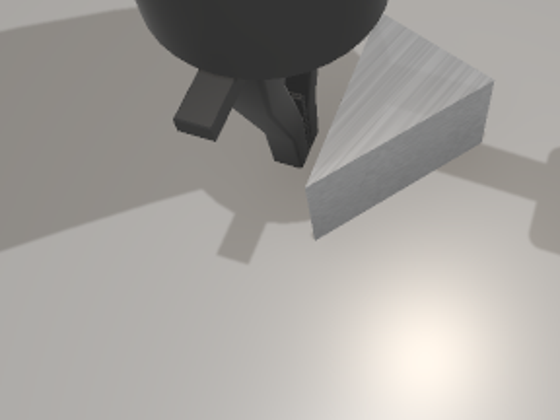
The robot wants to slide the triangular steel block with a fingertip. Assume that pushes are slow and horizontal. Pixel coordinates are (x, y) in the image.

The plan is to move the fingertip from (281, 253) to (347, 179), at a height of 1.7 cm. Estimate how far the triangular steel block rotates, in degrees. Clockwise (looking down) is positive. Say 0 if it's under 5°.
0
